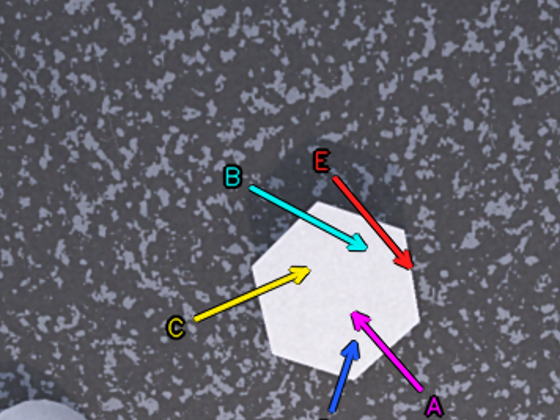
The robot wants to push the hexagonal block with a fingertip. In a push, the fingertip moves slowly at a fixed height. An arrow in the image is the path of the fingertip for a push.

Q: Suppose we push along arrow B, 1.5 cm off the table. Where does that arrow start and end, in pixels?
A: From [251, 187] to [363, 247]

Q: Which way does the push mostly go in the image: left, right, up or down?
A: right

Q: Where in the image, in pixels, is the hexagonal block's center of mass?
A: [335, 295]

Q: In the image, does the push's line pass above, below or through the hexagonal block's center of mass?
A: Above it

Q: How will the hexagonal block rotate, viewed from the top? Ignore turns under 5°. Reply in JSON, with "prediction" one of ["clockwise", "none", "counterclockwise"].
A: {"prediction": "clockwise"}
